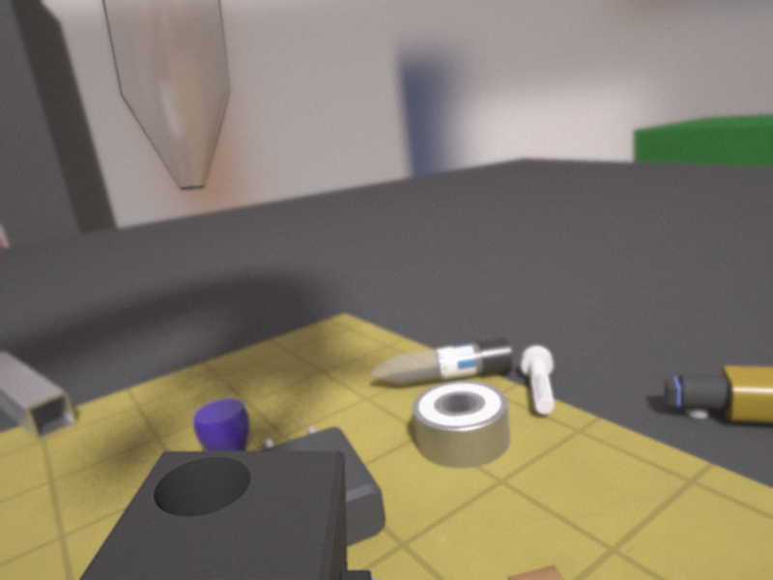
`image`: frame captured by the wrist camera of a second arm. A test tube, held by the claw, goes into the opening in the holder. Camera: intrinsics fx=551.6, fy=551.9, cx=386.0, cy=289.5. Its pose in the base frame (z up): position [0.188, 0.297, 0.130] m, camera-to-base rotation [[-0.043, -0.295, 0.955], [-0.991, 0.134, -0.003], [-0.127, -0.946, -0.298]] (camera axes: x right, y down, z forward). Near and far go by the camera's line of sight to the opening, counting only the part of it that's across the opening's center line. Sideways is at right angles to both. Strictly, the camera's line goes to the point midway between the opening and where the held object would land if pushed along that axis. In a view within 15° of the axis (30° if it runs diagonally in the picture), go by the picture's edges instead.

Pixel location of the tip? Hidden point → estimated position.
(192, 187)
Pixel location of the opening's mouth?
(203, 484)
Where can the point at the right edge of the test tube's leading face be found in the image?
(205, 186)
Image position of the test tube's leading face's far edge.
(191, 185)
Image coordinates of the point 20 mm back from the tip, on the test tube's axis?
(171, 51)
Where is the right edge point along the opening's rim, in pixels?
(250, 474)
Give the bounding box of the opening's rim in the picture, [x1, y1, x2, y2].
[153, 457, 250, 516]
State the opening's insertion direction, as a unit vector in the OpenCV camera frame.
[0.00, 0.95, 0.31]
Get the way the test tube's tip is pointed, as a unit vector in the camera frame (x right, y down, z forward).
[0.02, 0.93, 0.37]
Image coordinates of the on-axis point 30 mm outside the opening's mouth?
(186, 343)
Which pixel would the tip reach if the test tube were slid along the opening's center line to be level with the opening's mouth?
(225, 493)
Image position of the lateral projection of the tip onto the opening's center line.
(167, 185)
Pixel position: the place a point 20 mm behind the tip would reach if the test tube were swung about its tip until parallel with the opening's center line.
(178, 52)
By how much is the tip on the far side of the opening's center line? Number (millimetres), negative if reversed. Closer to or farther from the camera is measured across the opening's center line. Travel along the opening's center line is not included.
-4.2
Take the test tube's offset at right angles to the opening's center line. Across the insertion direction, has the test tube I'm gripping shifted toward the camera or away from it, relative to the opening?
It has shifted toward the camera.
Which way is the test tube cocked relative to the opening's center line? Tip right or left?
Right
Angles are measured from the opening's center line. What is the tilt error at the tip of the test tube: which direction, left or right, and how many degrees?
Right, 3°
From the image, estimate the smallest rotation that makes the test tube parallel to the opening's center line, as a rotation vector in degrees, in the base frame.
[2, 4, 1]
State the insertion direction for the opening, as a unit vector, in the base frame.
[0.01, 0.13, -0.99]
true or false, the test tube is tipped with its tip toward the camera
false
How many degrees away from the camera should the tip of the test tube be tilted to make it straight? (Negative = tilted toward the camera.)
-3°
